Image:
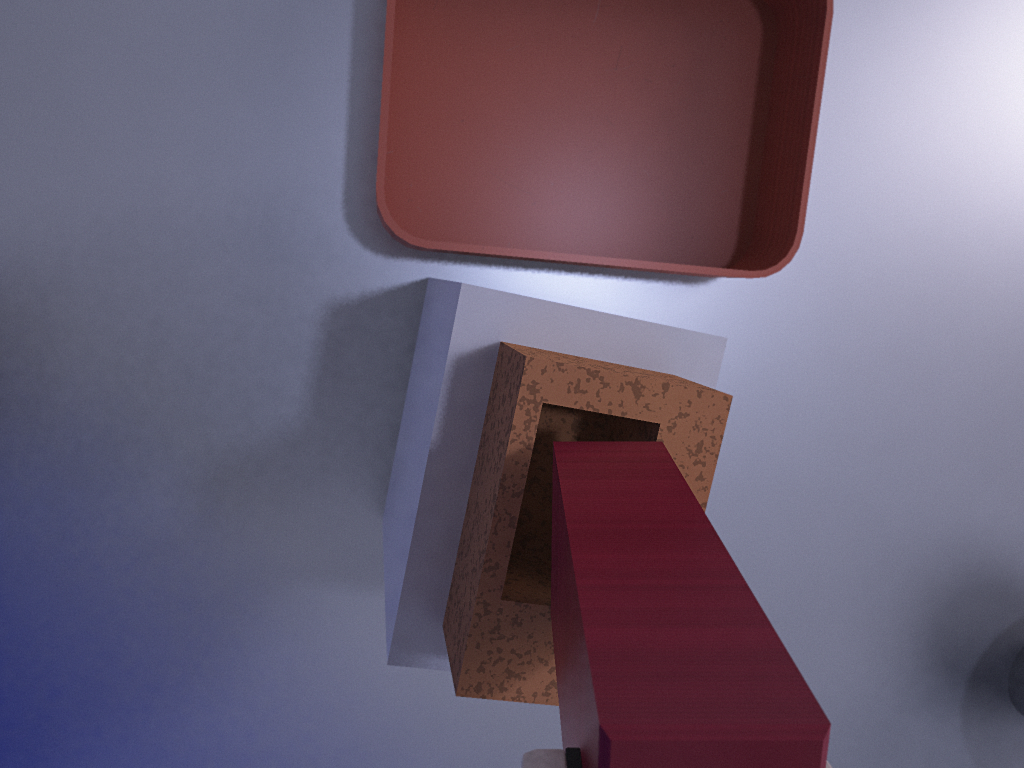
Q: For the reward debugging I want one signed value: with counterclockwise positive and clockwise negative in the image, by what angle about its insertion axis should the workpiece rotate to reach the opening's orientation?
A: -12°
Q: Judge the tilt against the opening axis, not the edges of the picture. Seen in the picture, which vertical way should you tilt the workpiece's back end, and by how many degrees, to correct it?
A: Up, 6°
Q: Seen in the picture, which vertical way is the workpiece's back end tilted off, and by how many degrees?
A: Down, 6°
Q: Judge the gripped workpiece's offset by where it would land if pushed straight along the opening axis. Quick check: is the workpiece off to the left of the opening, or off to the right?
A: It's off to the right.
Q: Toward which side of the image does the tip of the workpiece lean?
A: Right
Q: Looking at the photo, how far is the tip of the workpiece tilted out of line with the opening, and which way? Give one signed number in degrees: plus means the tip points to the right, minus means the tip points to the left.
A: 10°
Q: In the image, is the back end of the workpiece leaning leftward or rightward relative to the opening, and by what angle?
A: Leftward, 10°
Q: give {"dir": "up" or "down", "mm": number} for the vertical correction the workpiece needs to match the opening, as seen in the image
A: {"dir": "up", "mm": 2}
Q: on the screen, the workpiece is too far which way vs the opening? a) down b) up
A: a
